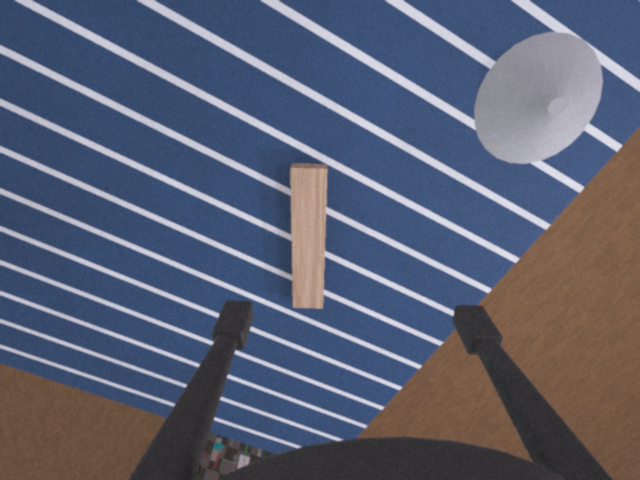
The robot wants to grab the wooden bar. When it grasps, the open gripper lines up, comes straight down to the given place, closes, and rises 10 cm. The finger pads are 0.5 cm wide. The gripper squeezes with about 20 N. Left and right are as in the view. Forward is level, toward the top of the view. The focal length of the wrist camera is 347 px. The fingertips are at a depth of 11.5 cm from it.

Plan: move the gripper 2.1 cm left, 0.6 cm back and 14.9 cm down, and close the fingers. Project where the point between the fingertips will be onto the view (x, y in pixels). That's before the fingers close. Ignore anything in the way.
[309, 186]

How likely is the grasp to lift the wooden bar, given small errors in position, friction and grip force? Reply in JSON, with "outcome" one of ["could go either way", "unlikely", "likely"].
{"outcome": "unlikely"}
